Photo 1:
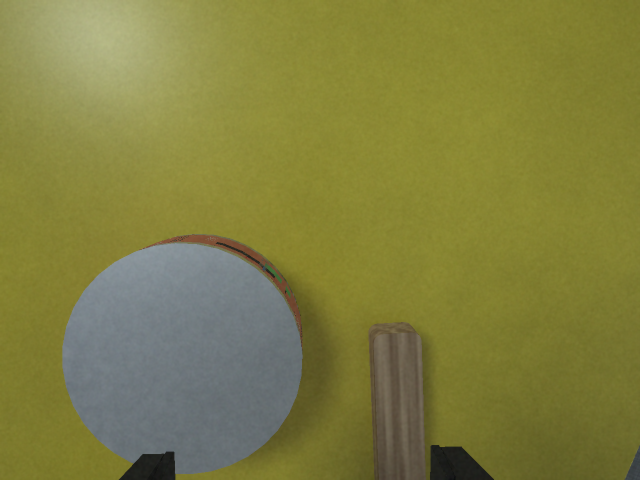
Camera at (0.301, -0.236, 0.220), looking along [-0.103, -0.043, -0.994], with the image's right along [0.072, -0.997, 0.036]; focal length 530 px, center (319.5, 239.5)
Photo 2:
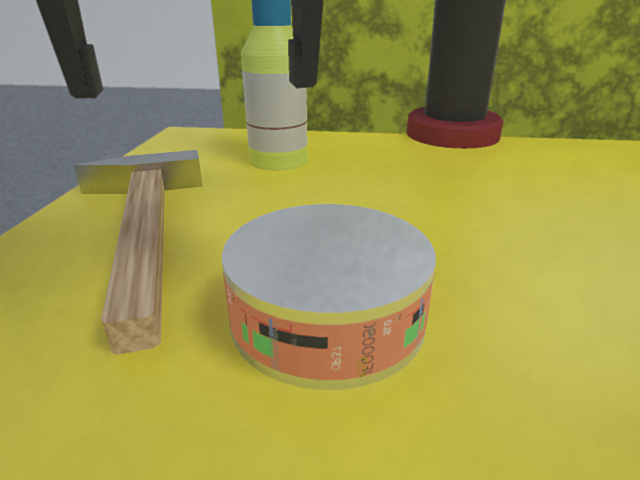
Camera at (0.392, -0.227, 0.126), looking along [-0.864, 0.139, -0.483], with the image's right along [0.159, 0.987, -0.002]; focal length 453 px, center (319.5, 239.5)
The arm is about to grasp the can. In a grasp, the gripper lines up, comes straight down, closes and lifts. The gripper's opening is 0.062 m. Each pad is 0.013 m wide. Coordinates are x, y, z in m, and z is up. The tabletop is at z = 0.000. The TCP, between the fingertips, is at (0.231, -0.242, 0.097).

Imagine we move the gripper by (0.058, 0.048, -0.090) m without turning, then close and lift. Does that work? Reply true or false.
false
